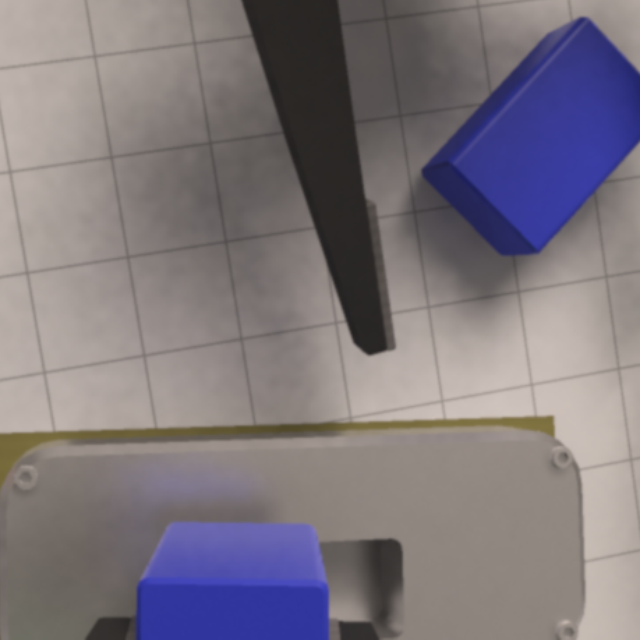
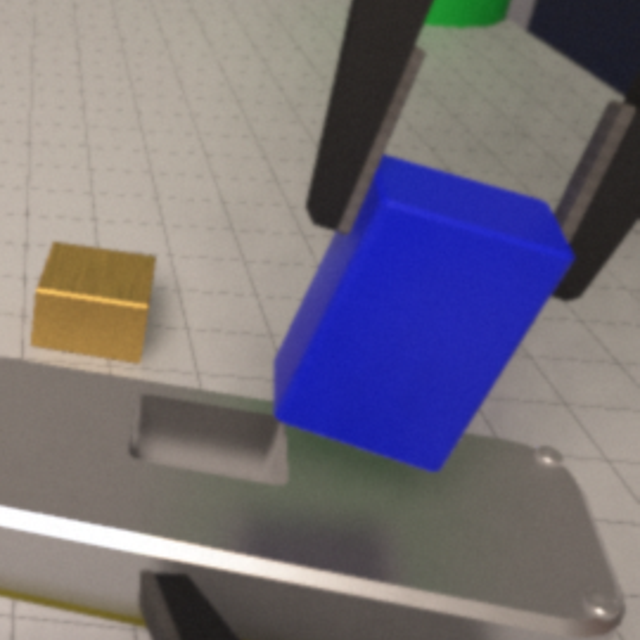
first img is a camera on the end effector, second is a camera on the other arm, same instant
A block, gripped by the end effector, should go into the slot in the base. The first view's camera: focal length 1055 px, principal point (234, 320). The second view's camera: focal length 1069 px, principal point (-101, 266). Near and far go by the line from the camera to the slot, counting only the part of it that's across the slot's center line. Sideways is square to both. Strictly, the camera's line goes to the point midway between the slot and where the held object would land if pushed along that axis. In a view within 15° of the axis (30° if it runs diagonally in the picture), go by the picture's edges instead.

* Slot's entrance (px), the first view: (335, 591)
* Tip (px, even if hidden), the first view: (240, 574)
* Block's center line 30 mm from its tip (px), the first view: (234, 622)
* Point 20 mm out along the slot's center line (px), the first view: (362, 616)
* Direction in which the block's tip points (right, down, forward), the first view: [0.03, 0.00, 1.00]
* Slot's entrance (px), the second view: (208, 437)
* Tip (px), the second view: (351, 415)
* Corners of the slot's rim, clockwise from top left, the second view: (136, 392), (285, 417), (288, 487), (127, 458)
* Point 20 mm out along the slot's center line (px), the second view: (226, 349)
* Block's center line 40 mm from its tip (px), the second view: (463, 211)
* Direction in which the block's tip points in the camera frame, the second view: [-0.19, 0.82, 0.54]
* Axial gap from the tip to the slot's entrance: 15.9 mm
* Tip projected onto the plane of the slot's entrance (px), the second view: (330, 486)
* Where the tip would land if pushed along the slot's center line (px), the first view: (228, 557)

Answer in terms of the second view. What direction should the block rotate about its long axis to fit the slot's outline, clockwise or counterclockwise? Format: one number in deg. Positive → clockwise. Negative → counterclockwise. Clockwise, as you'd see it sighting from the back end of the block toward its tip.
-2

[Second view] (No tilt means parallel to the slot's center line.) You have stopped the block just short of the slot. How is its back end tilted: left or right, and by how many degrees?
Right, 10°

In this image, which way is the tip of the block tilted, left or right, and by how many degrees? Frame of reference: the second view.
Left, 10 degrees

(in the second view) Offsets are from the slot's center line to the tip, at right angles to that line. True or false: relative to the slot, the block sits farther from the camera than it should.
False

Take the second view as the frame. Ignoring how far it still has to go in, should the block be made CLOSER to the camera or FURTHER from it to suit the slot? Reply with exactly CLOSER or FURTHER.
FURTHER
